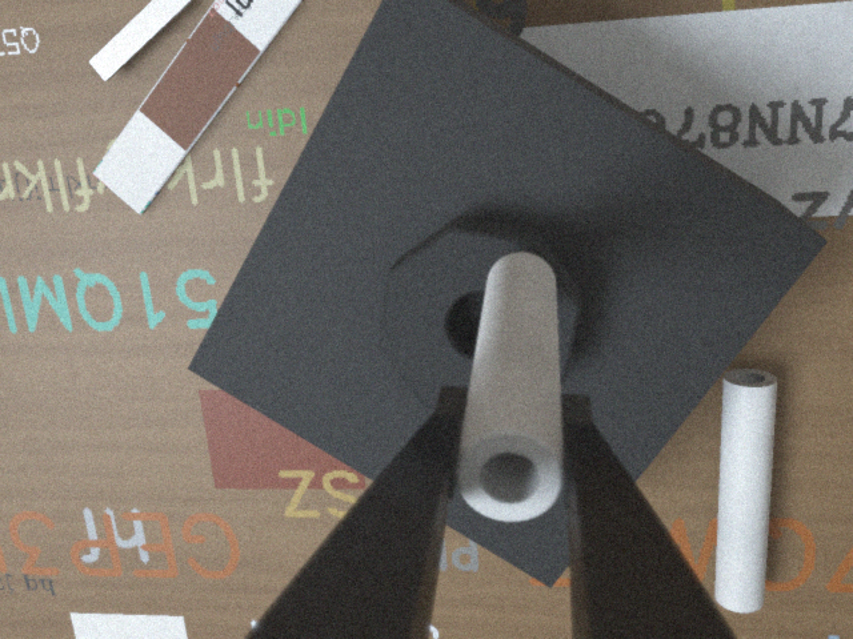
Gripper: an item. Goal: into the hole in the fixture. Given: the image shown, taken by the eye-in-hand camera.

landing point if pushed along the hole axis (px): (523, 275)
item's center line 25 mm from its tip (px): (519, 322)
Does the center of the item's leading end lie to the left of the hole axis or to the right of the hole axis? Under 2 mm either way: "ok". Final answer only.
right
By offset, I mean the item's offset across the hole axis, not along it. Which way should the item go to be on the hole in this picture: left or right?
left
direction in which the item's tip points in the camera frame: [0.12, -0.38, 0.92]
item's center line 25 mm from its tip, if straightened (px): (515, 314)
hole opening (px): (481, 326)
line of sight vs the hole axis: 19 deg
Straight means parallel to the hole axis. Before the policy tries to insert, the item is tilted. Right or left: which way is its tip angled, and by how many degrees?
Left, 3 degrees
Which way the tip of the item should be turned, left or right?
It should be turned to the right.
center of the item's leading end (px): (521, 284)
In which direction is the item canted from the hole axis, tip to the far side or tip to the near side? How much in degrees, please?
4 deg to the near side
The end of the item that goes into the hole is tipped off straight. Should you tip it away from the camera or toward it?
away
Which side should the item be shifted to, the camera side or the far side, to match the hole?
The far side, 16.8 mm.
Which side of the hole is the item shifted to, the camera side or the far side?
The camera side, 16.8 mm.
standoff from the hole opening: 9.0 mm
